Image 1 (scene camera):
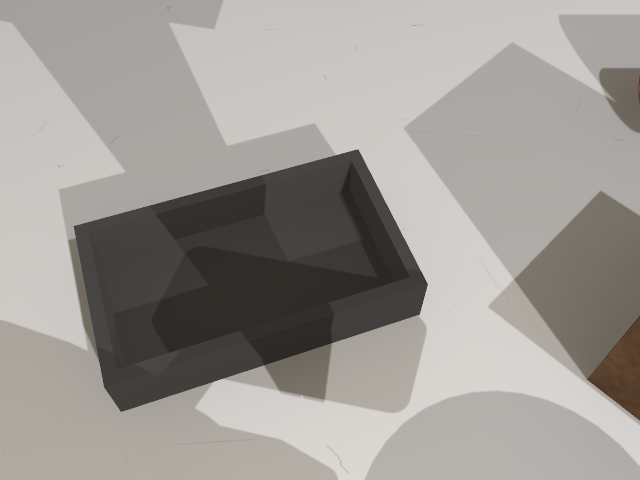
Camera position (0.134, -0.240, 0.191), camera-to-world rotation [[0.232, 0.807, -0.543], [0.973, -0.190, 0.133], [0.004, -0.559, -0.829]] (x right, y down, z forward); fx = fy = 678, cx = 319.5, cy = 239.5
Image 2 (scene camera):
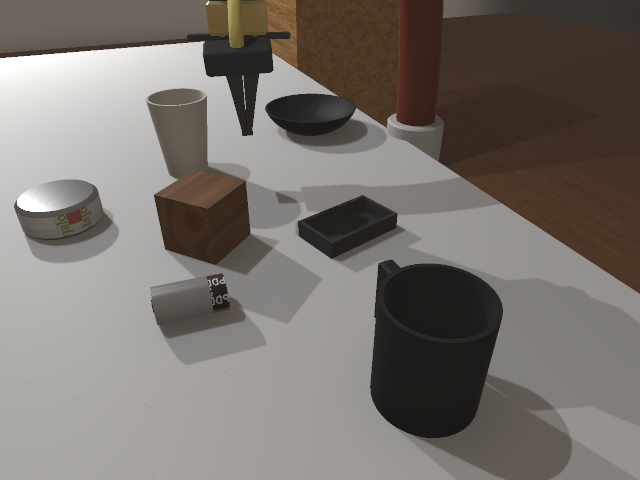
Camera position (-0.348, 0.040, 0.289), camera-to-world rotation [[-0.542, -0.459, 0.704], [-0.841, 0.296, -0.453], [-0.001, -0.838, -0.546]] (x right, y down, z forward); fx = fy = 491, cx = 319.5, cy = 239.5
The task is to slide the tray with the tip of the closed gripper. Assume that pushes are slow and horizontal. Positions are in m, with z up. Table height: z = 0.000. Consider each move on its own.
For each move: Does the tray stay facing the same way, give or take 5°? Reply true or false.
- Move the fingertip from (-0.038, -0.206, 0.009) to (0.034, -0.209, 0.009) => false
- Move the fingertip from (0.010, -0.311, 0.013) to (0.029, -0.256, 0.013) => false
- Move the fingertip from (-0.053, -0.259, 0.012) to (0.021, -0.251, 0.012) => false
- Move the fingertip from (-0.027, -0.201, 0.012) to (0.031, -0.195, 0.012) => false
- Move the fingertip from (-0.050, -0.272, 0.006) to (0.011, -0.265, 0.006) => false
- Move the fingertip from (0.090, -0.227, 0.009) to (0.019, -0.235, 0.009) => true
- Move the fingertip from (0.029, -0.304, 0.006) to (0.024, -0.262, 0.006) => true
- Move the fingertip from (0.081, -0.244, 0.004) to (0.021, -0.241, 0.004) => false
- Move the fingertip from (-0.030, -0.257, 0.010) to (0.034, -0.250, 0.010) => false
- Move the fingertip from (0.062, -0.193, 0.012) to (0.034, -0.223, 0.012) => false
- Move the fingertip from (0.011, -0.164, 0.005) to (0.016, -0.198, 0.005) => true
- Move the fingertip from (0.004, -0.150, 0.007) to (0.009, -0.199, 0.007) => true
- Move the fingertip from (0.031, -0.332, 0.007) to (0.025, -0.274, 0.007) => true
